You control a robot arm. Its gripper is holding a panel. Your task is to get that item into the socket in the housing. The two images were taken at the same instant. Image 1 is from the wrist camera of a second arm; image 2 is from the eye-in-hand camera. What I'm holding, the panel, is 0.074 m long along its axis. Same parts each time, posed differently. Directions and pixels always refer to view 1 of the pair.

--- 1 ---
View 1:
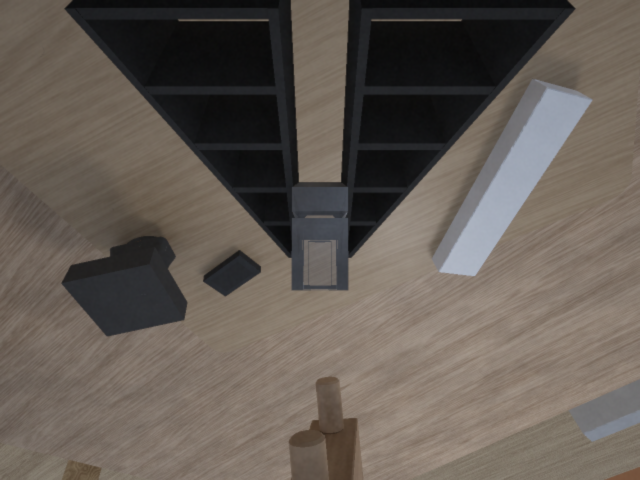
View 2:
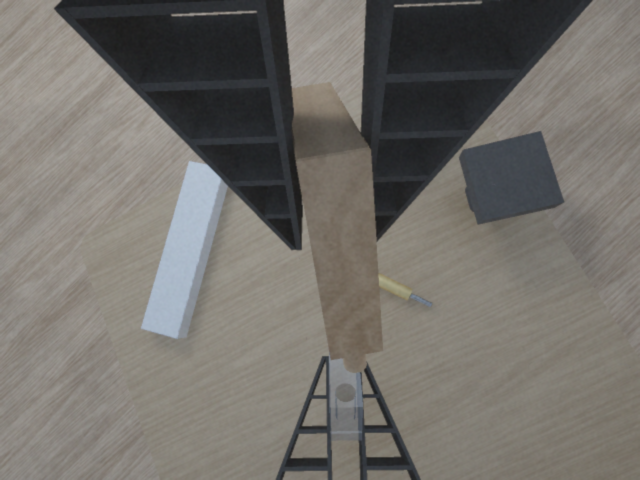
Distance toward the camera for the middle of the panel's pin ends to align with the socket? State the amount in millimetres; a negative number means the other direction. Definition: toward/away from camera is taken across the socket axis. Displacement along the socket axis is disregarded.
-9.8
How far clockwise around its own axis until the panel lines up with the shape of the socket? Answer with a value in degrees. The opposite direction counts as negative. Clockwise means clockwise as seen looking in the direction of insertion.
+7
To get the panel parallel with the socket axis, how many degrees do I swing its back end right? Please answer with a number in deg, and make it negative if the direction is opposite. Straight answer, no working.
-5
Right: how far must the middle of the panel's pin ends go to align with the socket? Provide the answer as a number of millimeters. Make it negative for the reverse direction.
+0.2
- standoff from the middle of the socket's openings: 28.1 mm

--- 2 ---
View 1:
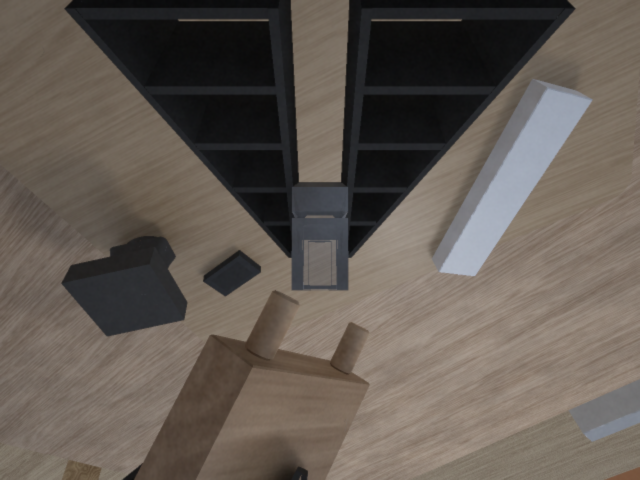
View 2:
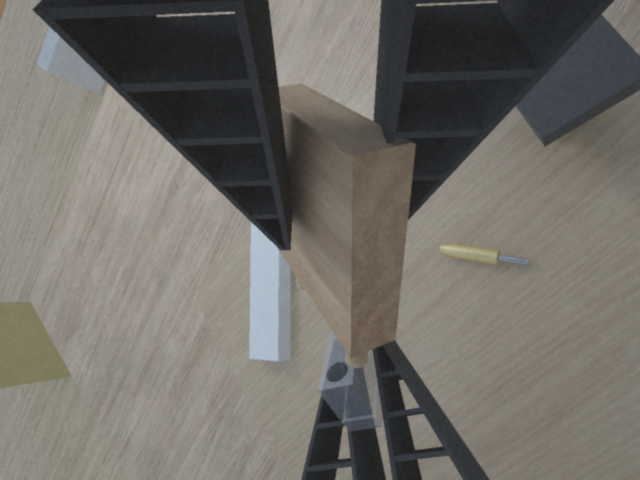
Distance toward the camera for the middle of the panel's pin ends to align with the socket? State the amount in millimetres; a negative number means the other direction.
-1.9
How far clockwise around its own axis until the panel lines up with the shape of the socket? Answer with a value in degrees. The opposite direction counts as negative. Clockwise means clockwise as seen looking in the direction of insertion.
+34
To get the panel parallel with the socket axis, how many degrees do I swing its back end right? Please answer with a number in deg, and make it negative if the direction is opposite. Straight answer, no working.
+27
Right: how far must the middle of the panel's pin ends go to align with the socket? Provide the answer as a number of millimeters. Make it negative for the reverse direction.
-2.5
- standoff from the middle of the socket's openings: 7.1 mm
